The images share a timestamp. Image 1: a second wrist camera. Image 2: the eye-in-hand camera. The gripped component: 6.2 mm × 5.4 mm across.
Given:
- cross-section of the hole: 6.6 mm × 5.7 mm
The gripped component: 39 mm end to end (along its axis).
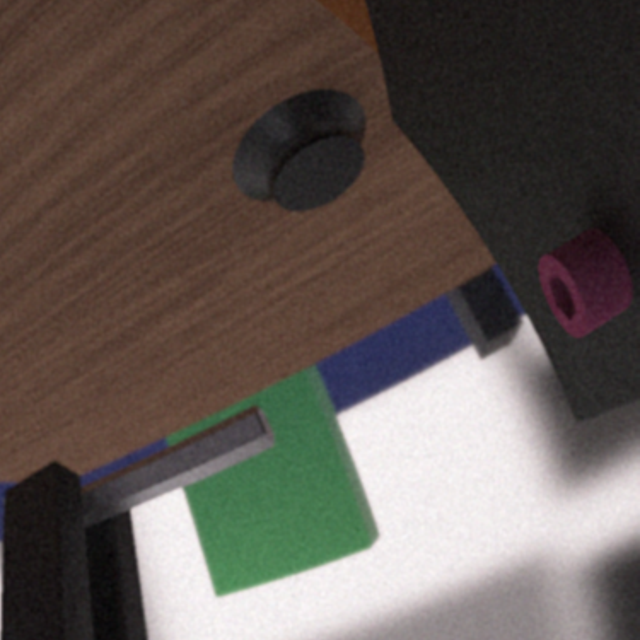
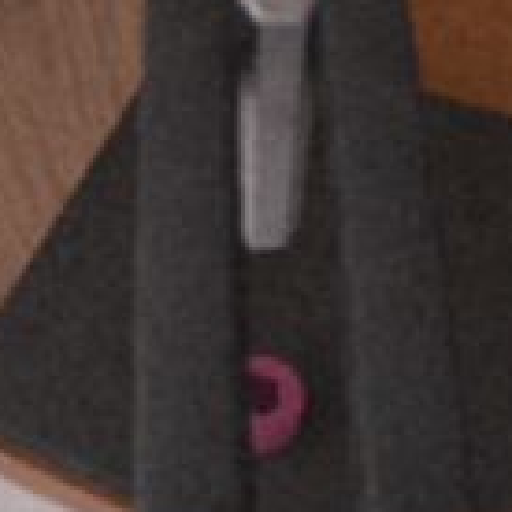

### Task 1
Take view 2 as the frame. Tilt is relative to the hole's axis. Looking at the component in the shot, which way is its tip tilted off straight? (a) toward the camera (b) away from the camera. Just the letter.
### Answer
b
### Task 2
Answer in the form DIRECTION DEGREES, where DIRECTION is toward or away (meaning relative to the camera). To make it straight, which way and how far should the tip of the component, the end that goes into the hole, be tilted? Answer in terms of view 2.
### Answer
toward 3
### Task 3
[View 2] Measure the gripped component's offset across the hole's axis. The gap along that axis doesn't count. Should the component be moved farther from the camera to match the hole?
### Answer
No
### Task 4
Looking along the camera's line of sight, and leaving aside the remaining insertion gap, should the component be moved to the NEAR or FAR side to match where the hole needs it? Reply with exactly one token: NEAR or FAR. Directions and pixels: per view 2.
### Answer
NEAR
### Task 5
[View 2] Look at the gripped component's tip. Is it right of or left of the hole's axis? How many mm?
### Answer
Right, 0.7 mm
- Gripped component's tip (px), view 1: (266, 424)
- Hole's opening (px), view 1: (562, 296)
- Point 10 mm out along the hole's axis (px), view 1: (503, 331)
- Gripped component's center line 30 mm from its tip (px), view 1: (89, 504)
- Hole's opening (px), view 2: (258, 394)
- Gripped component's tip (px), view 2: (266, 225)
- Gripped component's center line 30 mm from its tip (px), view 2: (276, 60)
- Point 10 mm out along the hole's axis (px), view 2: (258, 369)
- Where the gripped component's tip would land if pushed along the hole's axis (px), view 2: (264, 373)
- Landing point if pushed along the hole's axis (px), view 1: (549, 277)
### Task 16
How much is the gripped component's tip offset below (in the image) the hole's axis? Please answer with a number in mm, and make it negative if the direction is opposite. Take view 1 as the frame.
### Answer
-2.9
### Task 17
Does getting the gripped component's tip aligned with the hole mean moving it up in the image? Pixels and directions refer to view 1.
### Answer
No
